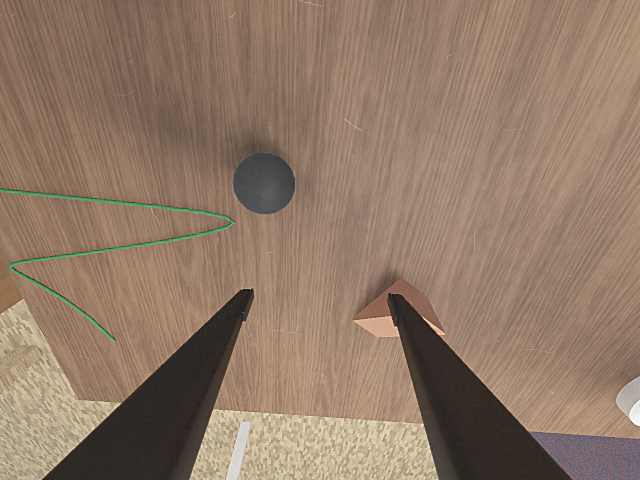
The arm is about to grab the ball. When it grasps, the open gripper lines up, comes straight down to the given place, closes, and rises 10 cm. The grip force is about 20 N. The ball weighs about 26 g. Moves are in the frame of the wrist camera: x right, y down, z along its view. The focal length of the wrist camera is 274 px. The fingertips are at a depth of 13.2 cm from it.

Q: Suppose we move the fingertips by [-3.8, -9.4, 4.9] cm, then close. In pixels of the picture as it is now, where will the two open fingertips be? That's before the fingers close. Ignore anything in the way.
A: [214, 136] and [311, 139]

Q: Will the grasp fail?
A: Yes

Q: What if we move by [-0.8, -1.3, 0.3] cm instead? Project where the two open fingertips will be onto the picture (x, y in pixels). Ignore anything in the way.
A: [239, 264] and [370, 268]

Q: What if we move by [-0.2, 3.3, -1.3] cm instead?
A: [242, 375] and [391, 380]

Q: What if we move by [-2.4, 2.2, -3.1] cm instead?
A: [169, 367] and [344, 374]

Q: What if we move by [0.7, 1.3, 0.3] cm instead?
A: [269, 317] and [399, 321]

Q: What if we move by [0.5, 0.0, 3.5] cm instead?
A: [275, 281] and [381, 285]

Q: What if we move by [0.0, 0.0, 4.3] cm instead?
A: [270, 279] and [370, 282]

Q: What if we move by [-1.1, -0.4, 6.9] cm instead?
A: [261, 269] and [349, 272]

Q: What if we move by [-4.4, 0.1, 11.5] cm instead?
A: [236, 269] and [307, 271]
